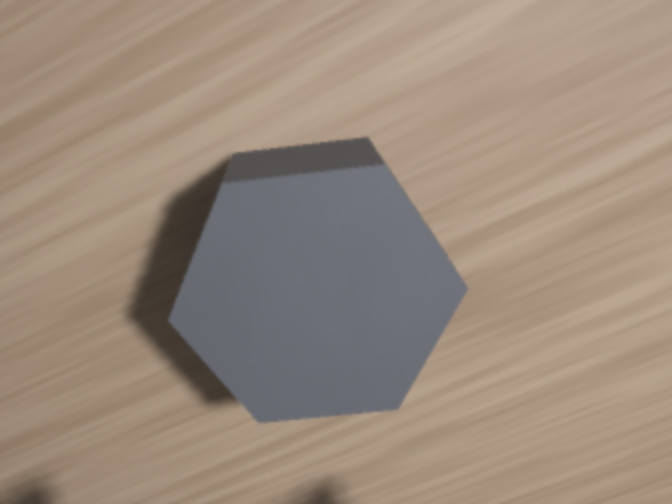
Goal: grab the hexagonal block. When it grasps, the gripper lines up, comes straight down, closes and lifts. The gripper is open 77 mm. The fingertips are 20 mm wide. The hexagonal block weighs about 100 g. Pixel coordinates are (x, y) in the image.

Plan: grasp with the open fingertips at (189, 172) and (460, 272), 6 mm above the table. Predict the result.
It's held firmly, and lifts cleanly.
